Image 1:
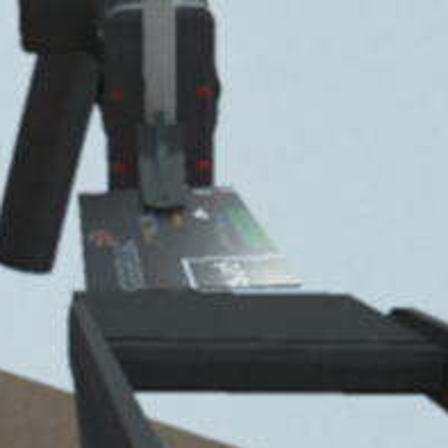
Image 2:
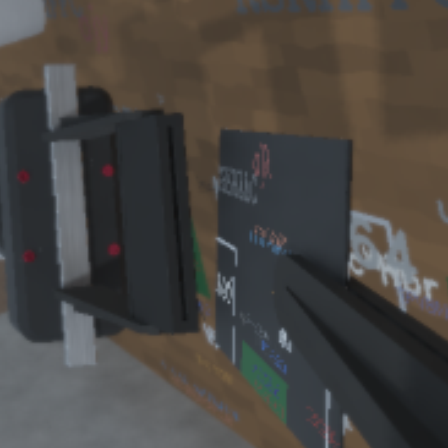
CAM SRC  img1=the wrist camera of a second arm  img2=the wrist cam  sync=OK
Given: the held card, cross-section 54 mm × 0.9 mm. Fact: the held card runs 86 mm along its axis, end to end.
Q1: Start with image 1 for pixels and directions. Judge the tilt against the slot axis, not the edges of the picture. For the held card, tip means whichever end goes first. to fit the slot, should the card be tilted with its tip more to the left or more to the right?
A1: right
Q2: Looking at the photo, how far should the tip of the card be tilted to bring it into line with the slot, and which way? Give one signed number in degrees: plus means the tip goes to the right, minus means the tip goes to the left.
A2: 5°
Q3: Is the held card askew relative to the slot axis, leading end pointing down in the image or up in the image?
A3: Down
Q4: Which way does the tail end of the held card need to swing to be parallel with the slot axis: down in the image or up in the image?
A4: Down
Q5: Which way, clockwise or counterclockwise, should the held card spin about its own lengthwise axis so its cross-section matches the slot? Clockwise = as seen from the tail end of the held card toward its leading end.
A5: Counterclockwise
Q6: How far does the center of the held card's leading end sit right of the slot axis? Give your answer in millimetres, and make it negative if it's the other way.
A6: 3
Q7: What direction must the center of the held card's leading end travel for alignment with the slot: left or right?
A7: Left
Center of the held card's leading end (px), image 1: [192, 289]
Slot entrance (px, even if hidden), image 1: [209, 309]
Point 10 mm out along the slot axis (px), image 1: [197, 297]
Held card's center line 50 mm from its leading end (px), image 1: [167, 224]
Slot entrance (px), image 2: [177, 222]
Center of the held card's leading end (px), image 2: [218, 236]
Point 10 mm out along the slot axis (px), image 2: [190, 224]
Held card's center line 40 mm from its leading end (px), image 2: [263, 263]
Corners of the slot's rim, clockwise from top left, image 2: [168, 129], [172, 129], [187, 316], [183, 317]
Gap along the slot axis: 25 mm
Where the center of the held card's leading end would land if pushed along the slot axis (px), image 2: [184, 231]
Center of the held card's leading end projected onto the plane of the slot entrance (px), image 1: [220, 316]
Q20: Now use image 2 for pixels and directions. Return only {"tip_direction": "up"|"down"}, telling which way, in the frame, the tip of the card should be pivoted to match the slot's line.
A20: {"tip_direction": "down"}
